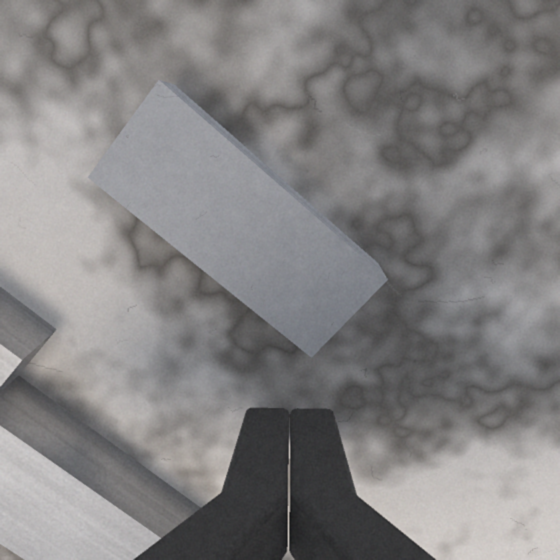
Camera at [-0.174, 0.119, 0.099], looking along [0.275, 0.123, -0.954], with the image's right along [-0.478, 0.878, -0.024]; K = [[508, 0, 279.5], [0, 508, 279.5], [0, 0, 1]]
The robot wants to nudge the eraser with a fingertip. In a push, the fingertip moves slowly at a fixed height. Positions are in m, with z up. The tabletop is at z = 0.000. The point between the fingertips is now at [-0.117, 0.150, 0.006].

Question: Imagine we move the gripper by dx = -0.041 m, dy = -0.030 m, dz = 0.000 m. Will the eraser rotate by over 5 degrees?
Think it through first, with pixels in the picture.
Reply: The push goes from [289, 436] to [252, 196].
In the picture, it goes mostly up.
The center of mass is at [244, 223].
The push's line passes right of the center of mass.
Pushing up, right of the center of mass, turns it counterclockwise.
Answer: Yes.

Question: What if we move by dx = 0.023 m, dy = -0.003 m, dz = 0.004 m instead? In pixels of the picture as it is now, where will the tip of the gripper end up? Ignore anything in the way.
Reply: [226, 522]

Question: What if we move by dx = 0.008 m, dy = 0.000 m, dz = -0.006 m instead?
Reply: [273, 445]
